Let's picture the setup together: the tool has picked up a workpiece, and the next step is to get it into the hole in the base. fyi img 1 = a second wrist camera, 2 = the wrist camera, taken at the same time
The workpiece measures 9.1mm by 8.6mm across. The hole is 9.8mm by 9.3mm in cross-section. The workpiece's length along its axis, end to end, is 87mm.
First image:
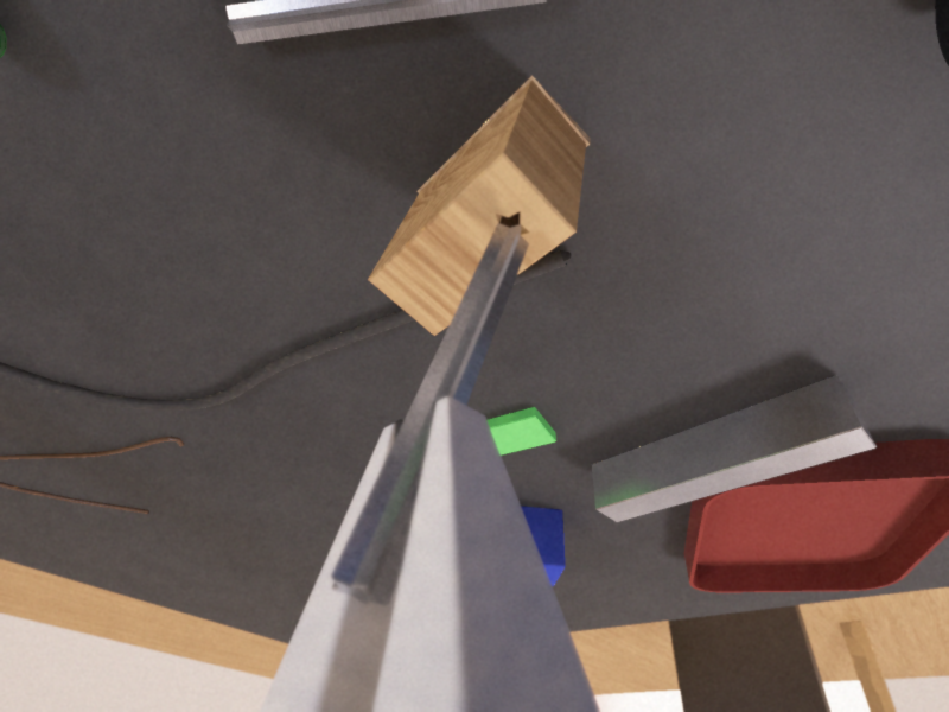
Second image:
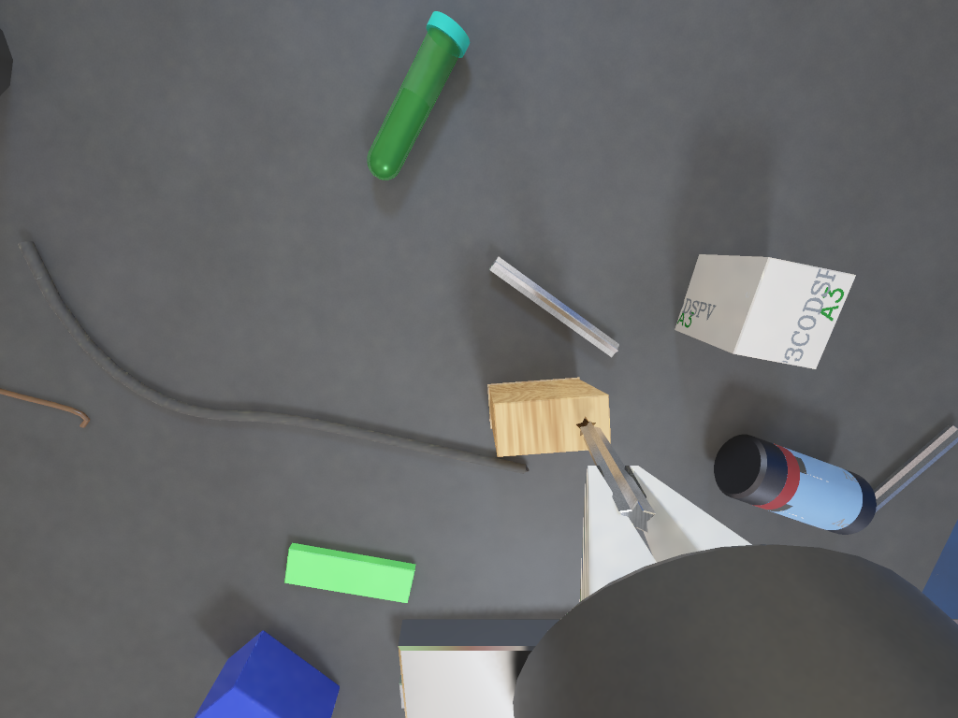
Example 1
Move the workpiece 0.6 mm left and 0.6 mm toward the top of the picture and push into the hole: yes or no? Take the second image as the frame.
No. Tilt the workpiece's back end 8 degrees right, pivoting on its tip. Turn it 4 degrees counterclockwise, as seen from its back end. Then make that move, and guide it straight in.
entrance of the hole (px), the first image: (509,227)
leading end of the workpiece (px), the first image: (510,236)
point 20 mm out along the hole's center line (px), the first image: (496,272)
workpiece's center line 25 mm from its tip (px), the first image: (481,303)
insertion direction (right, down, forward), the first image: [0.19, -0.67, 0.72]
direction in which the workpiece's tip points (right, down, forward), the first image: [0.29, -0.71, 0.64]
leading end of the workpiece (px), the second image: (589,430)
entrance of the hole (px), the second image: (585,426)
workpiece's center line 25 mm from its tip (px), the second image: (598,446)
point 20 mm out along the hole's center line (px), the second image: (598,438)
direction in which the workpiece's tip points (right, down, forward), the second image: [0.14, -0.09, 0.99]
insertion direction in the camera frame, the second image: [0.00, -0.09, 1.00]
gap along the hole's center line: 4.1 mm
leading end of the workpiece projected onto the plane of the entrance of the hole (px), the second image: (587,428)
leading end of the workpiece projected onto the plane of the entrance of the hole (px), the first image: (513,228)
